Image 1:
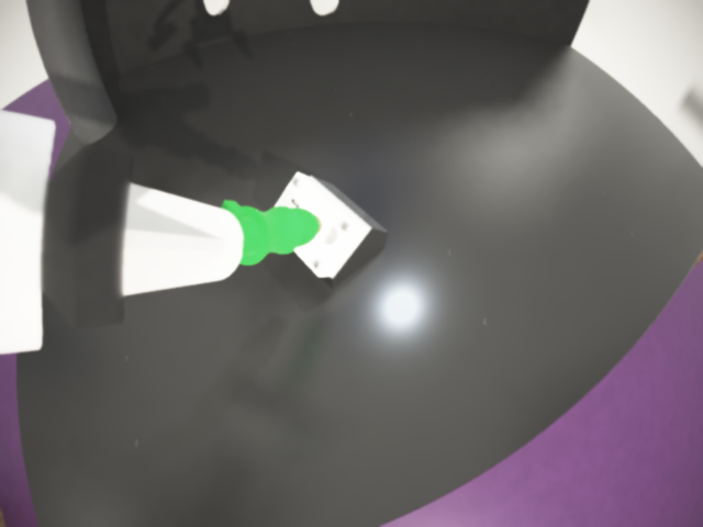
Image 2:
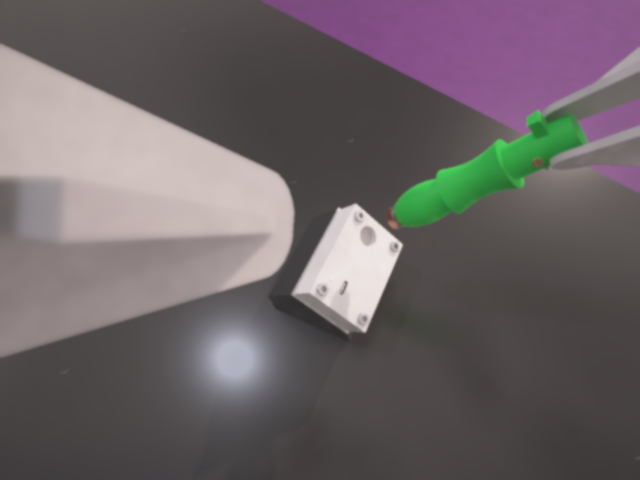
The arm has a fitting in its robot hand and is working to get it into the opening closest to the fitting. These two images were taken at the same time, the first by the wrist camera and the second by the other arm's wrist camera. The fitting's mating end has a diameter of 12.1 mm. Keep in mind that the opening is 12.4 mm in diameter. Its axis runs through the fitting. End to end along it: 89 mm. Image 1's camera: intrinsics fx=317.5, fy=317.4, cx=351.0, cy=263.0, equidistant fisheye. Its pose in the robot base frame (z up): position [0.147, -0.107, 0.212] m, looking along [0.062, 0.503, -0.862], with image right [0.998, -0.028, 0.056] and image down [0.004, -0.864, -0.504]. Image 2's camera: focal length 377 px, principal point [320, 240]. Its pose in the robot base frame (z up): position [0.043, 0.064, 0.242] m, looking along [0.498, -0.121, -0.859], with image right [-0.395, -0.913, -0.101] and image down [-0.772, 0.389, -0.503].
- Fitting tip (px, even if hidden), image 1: [312, 224]
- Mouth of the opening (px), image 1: [329, 235]
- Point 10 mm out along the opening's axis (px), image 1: [320, 234]
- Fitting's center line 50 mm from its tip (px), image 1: [263, 232]
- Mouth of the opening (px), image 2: [368, 236]
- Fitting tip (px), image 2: [393, 218]
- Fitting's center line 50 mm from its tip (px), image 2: [480, 177]
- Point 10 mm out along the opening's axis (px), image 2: [379, 233]
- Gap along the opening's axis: 26.8 mm
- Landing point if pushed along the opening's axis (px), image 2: [362, 227]
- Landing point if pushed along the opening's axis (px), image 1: [336, 229]

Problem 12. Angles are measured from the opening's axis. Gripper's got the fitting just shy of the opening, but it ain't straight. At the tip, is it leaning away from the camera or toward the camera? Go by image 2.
Toward

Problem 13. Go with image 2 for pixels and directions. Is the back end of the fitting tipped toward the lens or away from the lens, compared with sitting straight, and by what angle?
Away from the lens, 12°

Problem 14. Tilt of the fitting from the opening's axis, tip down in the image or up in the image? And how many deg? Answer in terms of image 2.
Down, 8°

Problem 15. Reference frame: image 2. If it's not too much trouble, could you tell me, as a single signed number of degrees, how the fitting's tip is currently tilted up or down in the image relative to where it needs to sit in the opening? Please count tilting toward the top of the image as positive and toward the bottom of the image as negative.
-8°

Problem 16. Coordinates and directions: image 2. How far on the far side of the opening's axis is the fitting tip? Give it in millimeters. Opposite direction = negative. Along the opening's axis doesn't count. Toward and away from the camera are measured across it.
-2.7

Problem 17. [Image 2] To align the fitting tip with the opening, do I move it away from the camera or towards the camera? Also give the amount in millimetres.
Away, 2.7 mm

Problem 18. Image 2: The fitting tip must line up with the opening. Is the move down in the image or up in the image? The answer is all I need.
Down

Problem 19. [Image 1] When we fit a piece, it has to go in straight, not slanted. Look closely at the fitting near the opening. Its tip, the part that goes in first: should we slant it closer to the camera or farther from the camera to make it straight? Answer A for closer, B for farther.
A

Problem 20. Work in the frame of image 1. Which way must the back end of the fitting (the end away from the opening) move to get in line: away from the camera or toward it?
Away from the camera

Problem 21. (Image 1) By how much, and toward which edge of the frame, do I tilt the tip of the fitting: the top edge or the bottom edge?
8° toward the bottom edge

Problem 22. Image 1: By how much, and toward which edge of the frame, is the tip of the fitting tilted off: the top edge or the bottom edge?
8° toward the top edge
